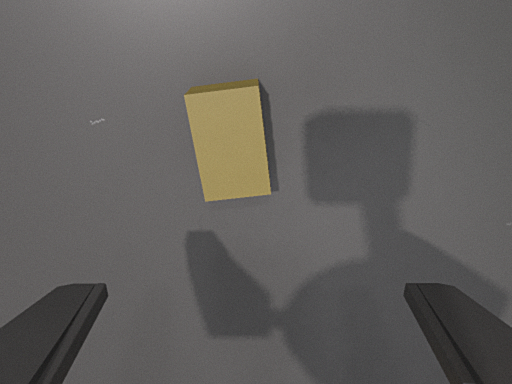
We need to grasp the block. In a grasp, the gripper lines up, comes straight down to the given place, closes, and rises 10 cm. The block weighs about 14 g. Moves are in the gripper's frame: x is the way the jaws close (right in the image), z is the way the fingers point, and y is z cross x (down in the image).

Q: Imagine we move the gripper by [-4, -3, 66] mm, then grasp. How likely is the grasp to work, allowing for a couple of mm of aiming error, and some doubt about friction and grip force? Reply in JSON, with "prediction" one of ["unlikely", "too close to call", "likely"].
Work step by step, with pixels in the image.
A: Open fingertips: [155, 172] and [333, 172]
Their height above the table: 2 mm
Way in: clear.
The fingers overlap it by 14 mm from their tips.
Width at the pads: 24 mm
Once gripped, the pads press on it about 10° from head-on.
Weight: about 14 g
Center of mass: [231, 140], 15 mm horizontally from the middle of where it's gripped
The pads can hold that.
Answer: {"prediction": "likely"}

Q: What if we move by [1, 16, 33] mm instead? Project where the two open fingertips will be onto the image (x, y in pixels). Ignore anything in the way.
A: [153, 261] and [363, 261]

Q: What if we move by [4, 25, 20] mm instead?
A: [155, 309] and [379, 309]

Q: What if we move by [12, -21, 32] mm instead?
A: [177, 158] and [419, 157]
